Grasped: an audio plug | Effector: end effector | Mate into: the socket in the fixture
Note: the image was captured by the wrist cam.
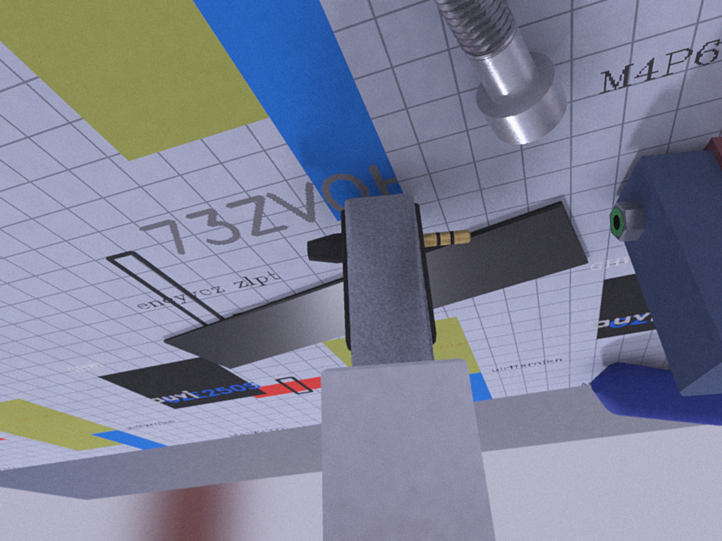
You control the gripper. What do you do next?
It's lined up and straight, so push it straight in.
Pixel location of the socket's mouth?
[616, 222]
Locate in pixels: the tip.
[469, 236]
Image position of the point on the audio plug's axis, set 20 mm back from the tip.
[392, 243]
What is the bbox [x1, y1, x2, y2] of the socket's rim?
[613, 214, 620, 230]
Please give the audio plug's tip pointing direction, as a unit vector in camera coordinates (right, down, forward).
[0.99, -0.09, -0.04]
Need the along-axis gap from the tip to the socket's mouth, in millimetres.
37.3
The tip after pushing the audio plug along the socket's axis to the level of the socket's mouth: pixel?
[616, 222]
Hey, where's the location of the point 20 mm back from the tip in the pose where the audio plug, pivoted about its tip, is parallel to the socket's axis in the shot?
[392, 242]
